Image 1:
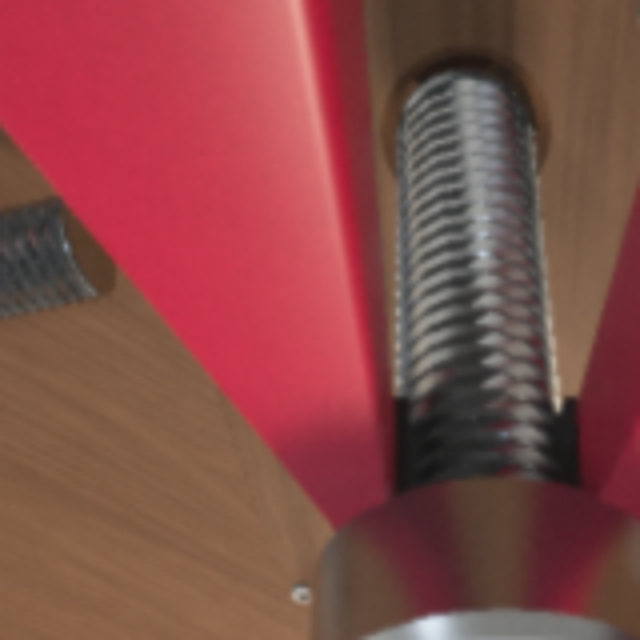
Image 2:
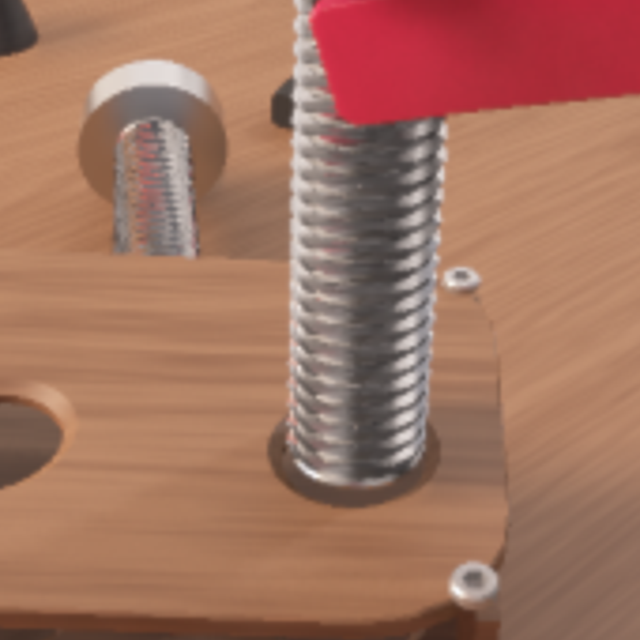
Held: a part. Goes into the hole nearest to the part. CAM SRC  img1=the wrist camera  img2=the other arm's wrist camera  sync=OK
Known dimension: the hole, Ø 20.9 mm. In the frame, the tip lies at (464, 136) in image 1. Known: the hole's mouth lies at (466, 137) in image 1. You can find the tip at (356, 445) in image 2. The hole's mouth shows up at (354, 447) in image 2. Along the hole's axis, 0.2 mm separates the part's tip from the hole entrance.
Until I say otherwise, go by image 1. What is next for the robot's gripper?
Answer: It's lined up and straight, so slide it straight in.
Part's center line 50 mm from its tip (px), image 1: (477, 390)
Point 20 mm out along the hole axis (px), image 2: (359, 333)
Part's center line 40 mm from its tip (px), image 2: (367, 205)
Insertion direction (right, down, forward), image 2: [-0.06, 0.91, 0.42]
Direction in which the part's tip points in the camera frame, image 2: [-0.06, 0.91, 0.42]
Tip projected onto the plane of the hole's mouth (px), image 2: (356, 446)
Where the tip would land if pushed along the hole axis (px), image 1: (464, 135)
